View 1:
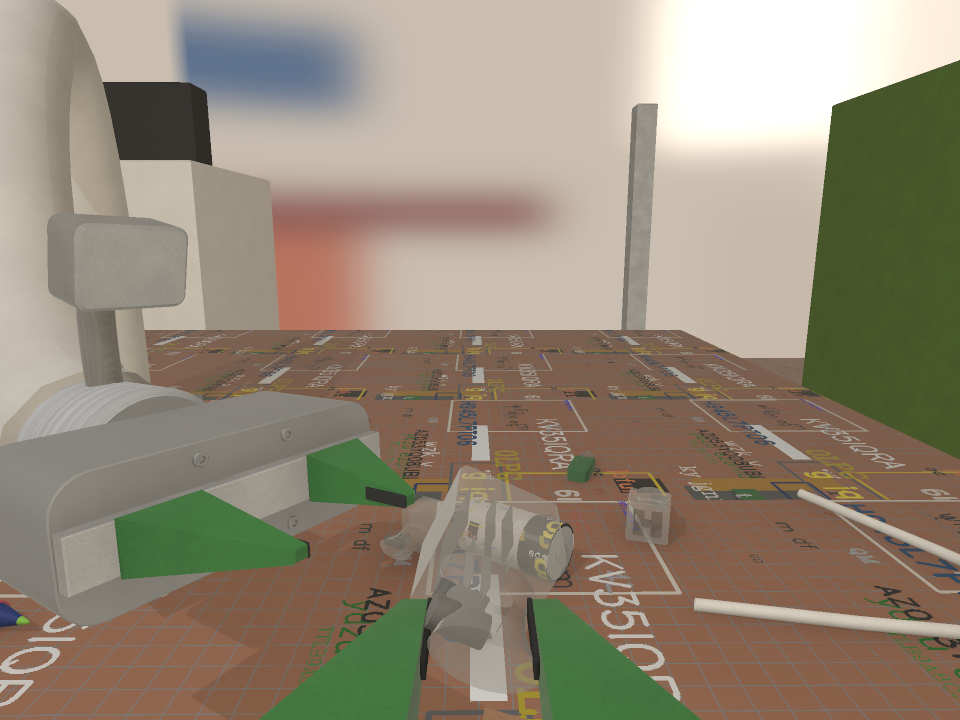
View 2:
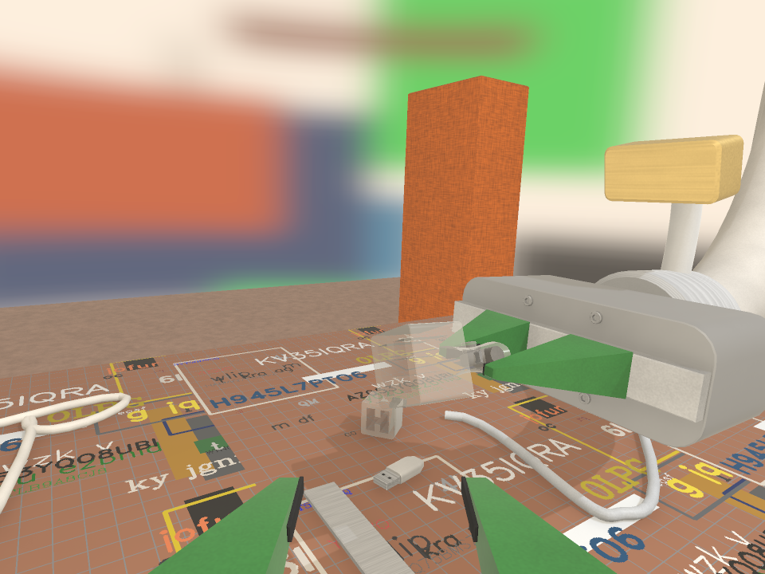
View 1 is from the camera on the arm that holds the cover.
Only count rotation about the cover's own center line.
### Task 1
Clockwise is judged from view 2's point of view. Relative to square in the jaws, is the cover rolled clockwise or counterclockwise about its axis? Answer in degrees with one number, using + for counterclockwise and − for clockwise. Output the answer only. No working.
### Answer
25.0
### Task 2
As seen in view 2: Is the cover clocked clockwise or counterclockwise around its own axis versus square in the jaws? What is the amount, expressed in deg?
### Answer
25.0 deg counterclockwise
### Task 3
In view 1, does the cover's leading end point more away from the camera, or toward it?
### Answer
away
